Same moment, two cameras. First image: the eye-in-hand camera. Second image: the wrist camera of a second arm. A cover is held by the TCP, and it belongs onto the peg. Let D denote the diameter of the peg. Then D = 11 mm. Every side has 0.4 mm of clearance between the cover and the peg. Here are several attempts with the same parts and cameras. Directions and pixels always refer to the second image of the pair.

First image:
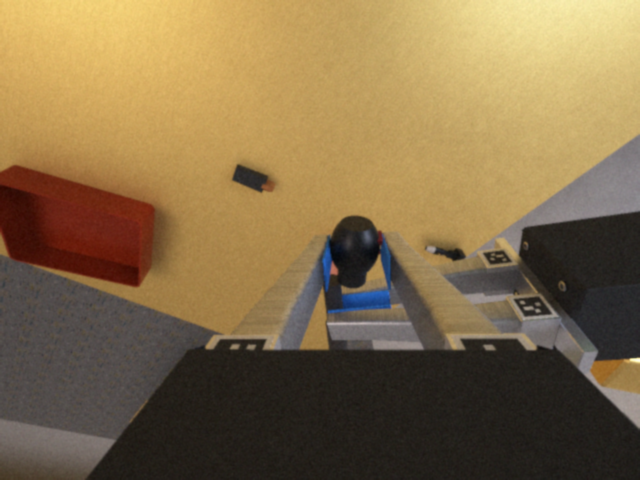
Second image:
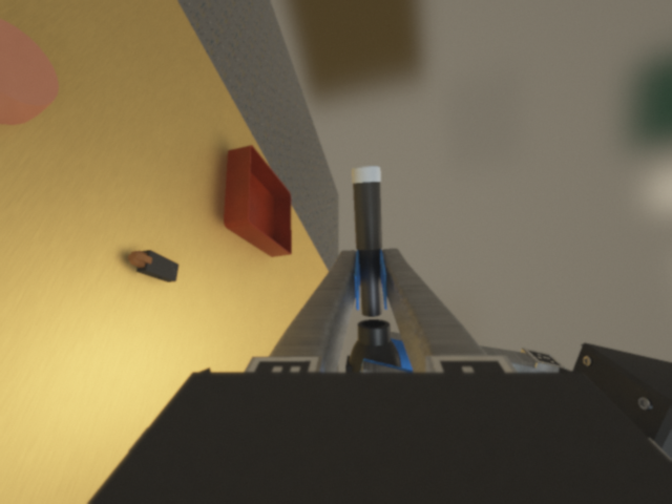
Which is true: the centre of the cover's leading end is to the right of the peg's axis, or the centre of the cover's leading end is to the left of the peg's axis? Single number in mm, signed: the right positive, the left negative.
+0.7
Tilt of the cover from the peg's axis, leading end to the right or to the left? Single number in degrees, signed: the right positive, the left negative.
+1
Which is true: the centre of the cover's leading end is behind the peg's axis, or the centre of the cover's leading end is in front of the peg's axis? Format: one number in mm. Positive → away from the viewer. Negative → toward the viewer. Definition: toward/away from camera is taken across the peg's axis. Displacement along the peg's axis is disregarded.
-11.6

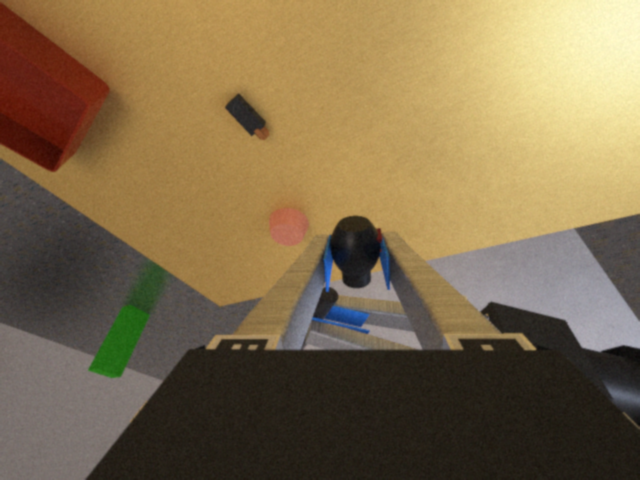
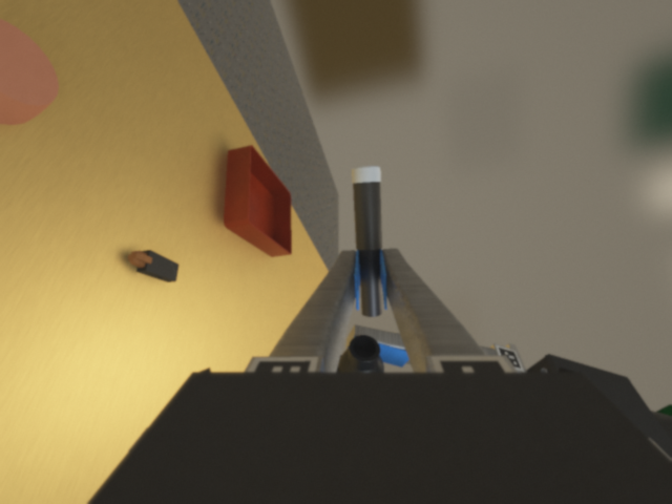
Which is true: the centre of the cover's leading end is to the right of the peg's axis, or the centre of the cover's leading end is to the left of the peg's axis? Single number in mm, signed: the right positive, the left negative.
-4.6
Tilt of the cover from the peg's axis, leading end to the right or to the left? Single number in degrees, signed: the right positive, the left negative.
+8
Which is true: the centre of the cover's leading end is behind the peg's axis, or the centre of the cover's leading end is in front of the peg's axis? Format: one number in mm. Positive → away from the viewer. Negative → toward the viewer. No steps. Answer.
-9.9

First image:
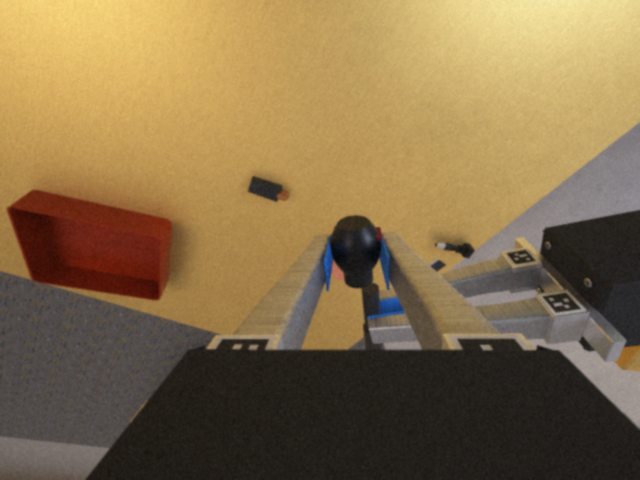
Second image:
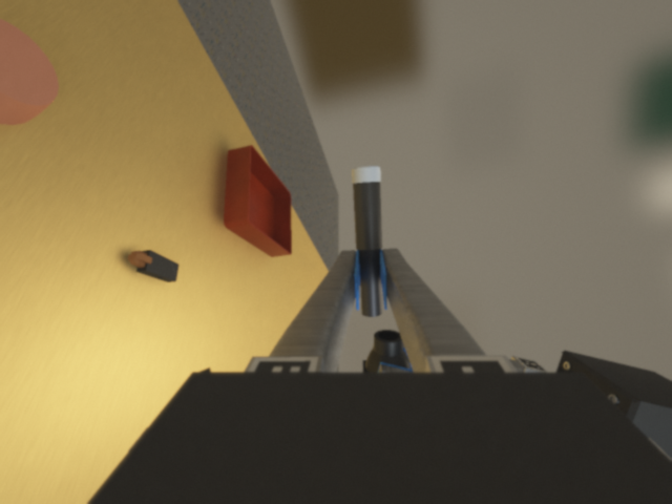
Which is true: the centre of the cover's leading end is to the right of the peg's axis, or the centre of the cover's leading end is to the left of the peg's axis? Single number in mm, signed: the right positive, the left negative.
+8.6
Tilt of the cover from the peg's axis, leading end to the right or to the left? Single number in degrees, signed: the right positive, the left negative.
+2
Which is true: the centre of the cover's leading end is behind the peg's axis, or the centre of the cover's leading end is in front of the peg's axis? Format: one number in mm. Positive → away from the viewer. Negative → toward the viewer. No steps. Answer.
+6.9

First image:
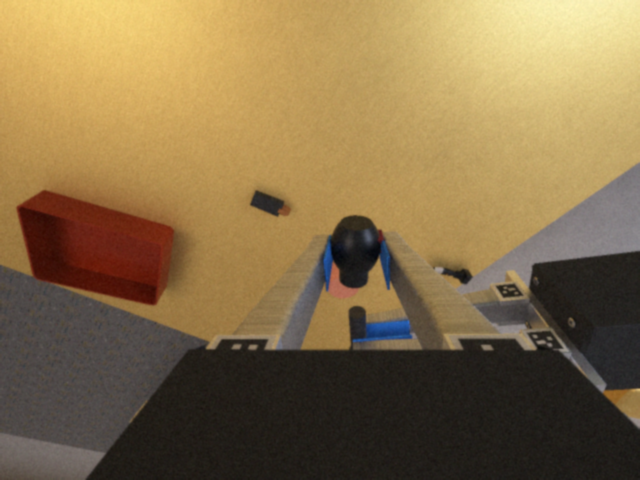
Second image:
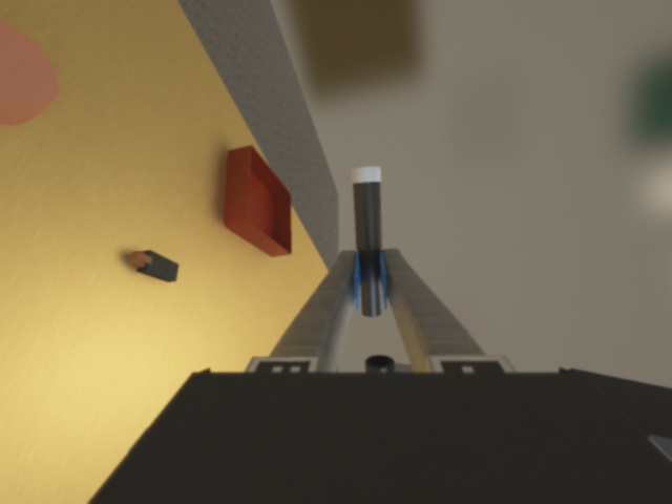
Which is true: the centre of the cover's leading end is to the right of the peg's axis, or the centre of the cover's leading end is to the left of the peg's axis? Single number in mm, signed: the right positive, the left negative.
+3.2
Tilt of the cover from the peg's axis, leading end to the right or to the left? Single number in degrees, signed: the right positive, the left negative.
0
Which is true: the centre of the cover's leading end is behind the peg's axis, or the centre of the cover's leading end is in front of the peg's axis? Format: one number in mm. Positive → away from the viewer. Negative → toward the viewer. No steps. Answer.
+1.2

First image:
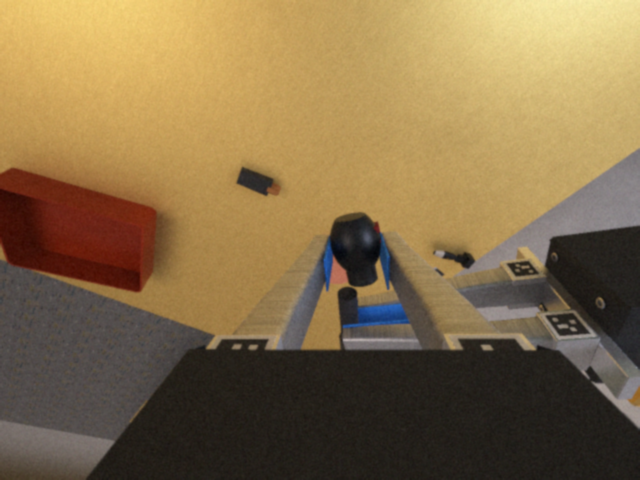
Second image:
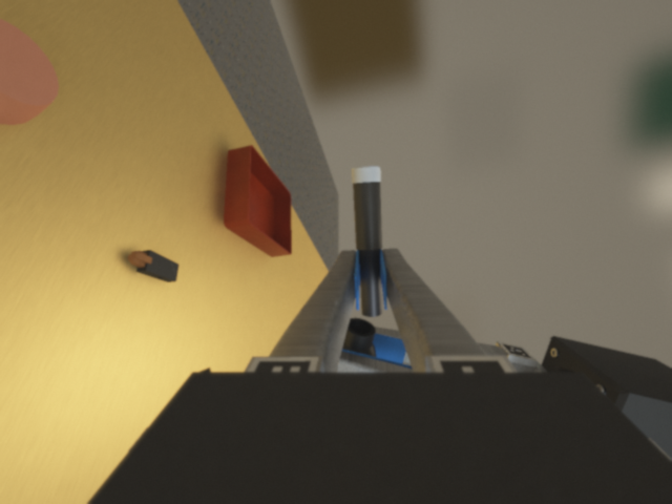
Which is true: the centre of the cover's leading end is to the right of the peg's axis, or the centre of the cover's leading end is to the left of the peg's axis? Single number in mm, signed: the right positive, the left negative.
-6.4
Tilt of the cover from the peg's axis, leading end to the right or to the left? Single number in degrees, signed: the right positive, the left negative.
+15
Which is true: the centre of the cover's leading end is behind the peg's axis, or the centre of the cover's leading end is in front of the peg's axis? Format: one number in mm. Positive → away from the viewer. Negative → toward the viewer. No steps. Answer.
-8.8

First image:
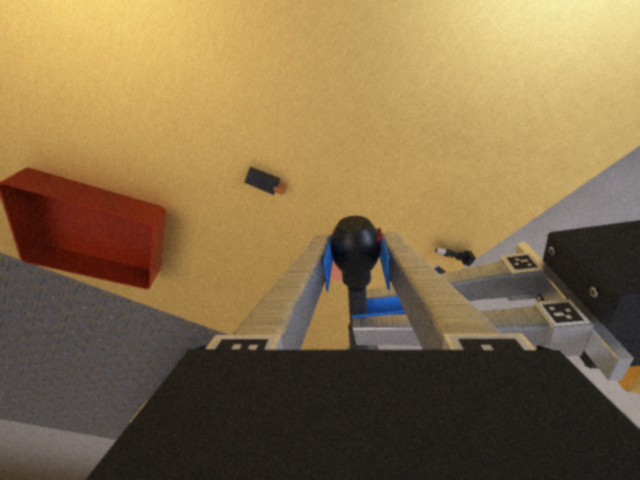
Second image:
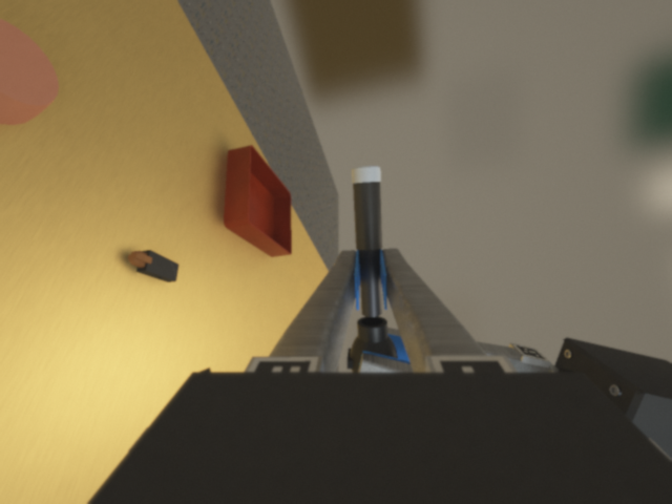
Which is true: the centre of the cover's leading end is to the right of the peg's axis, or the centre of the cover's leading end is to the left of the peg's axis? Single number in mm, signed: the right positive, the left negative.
0.0
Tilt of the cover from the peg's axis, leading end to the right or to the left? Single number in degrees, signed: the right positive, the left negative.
0
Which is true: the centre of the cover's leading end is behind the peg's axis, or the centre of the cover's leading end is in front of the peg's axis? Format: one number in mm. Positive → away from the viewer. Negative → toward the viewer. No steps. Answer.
0.0
